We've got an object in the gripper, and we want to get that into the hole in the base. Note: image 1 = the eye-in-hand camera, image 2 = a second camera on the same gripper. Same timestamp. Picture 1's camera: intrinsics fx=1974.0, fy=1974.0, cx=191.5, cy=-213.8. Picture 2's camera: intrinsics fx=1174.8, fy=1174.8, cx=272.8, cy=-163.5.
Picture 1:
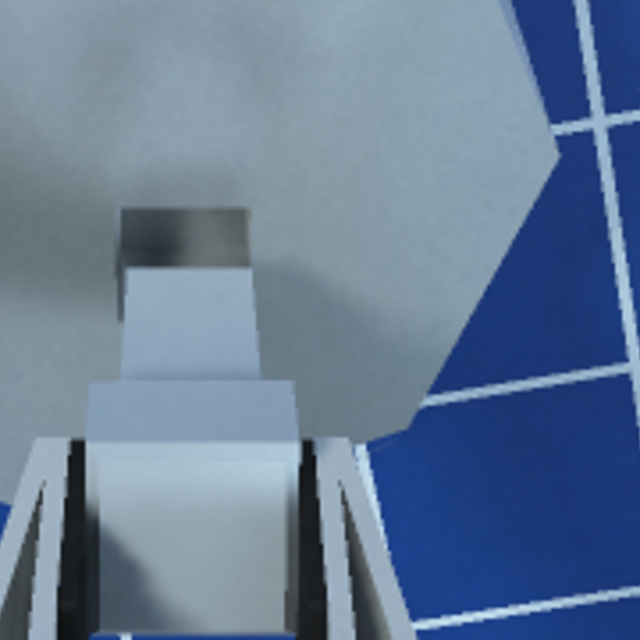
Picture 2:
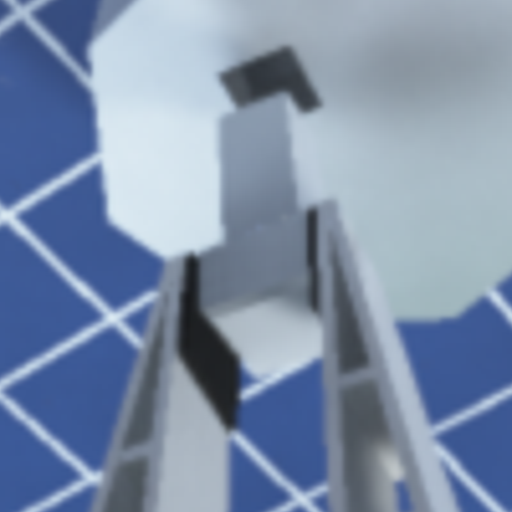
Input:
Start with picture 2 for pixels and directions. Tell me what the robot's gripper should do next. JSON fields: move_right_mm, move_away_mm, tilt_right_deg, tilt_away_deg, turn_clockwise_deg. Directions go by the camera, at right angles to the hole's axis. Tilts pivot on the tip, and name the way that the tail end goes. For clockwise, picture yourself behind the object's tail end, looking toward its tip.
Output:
{"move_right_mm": 0.5, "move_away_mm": -0.3, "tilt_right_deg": -4, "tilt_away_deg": -9, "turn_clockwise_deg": 0}
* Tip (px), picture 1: [189, 326]
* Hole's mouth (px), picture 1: [183, 265]
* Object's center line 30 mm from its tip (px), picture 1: [192, 514]
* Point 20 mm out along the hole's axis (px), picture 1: [182, 406]
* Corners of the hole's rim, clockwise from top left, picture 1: [115, 208], [251, 208], [250, 321], [117, 321]
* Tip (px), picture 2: [267, 128]
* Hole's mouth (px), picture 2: [270, 90]
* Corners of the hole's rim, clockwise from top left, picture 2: [215, 73], [290, 44], [323, 106], [250, 134]
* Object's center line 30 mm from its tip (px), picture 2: [282, 303]
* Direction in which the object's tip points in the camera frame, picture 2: [-0.07, -0.53, 0.84]
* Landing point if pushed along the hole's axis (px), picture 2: [267, 91]
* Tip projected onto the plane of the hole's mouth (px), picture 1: [189, 265]
